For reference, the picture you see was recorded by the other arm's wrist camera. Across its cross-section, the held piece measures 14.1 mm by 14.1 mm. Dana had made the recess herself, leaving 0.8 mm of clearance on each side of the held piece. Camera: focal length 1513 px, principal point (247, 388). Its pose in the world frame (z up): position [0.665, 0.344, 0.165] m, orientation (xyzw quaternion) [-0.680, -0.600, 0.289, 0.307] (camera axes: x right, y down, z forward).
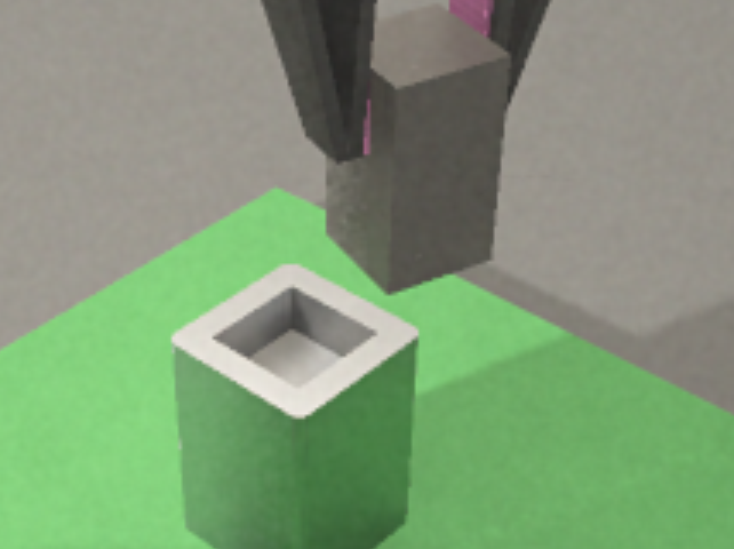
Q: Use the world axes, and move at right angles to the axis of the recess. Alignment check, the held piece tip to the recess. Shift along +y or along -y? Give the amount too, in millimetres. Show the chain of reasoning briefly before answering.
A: Move right ≈ -13.7 mm, along [0.18, 0.98, 0.00]
Move to the far side ≈ 9.4 mm, along [-0.98, 0.18, 0.00]
y: -13.7 × 0.98 + 9.4 × 0.18 = -11.7 mm
Final answer: -y, 11.7 mm
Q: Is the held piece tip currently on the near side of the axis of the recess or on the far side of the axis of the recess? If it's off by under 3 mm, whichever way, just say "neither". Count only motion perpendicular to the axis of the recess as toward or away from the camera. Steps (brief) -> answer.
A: Leading end at (407, 247), recess at (294, 335)
Gap along the axis ≈ 20.9 mm
Pushed straight in, it lands at (400, 383)
Its miss has a component of 46.1 px to the near side
Scale that way ≈ 4.88 px/mm
Offset = 46.1 / 4.88 = 9.4 mm
Final answer: Near side
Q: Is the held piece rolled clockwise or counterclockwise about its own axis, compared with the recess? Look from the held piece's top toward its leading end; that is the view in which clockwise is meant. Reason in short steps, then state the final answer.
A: Across its leading end, its midline runs from (355, 264) to (457, 230)
Matched to the recess, that would run from (368, 273) to (444, 222)
So it's rolled about 18° clockwise
Final answer: Clockwise
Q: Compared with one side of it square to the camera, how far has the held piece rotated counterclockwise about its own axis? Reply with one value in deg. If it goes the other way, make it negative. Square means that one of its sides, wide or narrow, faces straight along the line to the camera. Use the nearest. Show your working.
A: Across its leading end, its midline runs from (355, 264) to (457, 230)
Square to the camera, that would run from (347, 244) to (467, 249)
So it's rolled about 34° counterclockwise
Final answer: +34
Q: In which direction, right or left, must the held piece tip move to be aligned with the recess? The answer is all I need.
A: Left
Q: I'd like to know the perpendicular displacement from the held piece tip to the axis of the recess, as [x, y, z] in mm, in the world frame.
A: [-11.7, -11.8, 0.0]
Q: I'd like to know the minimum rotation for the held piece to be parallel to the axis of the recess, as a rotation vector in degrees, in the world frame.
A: [0, 0, 0]
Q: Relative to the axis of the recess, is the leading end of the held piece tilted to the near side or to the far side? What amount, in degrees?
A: 0 deg
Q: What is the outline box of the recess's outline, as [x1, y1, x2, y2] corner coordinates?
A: [210, 285, 378, 389]
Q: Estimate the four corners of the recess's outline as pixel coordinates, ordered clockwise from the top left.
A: (210, 337), (291, 285), (378, 332), (298, 389)
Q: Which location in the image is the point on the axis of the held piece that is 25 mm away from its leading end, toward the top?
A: (417, 53)
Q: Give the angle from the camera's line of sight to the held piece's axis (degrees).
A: 55 deg
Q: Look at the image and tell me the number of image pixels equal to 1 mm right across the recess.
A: 7.6
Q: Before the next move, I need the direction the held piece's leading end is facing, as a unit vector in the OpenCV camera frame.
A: [0.02, 0.76, 0.64]
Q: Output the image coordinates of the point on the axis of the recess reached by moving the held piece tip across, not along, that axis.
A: (294, 201)
